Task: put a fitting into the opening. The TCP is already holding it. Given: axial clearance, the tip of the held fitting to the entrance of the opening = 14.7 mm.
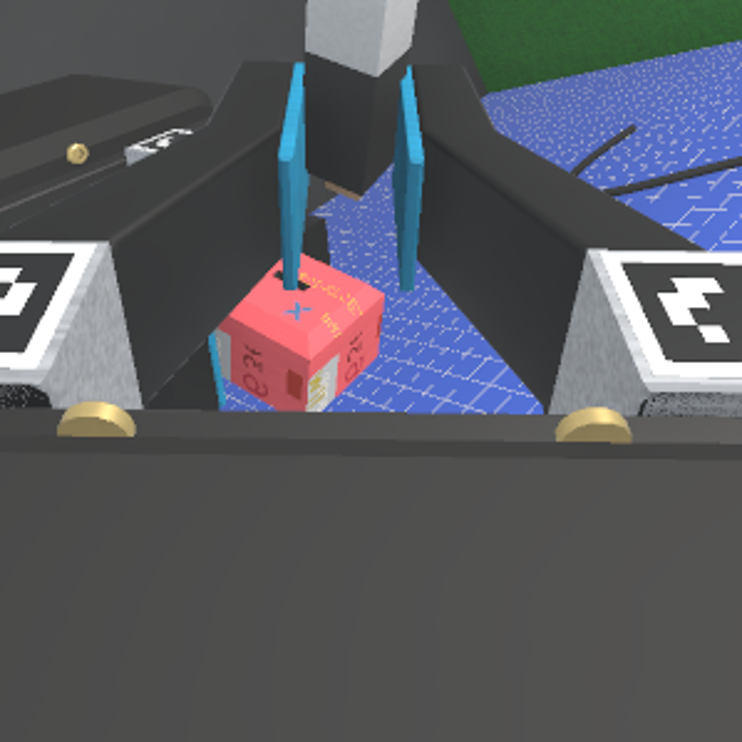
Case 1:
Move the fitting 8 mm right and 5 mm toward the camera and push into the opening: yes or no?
No. That move goes the wrong way. Tilt the fitting's tail end 12° away from the camera, pivoting on its tip. Turn it 6° clockwise, as seen from its tail end. Shift the fitting 8 mm left and 5 mm toward the camera. Then slide it straight in.
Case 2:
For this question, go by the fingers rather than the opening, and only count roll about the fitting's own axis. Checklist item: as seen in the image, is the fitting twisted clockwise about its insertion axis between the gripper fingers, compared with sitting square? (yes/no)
Yes
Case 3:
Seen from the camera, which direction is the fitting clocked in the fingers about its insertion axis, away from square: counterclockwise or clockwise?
clockwise
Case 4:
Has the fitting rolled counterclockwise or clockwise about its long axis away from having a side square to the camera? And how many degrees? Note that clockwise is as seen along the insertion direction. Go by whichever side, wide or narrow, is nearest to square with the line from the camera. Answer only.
Clockwise, 26°
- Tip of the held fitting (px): (343, 191)
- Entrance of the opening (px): (291, 280)
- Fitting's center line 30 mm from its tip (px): (360, 30)
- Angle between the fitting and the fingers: 84°
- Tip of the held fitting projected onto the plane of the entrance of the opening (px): (337, 265)
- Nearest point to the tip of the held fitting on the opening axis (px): (294, 205)
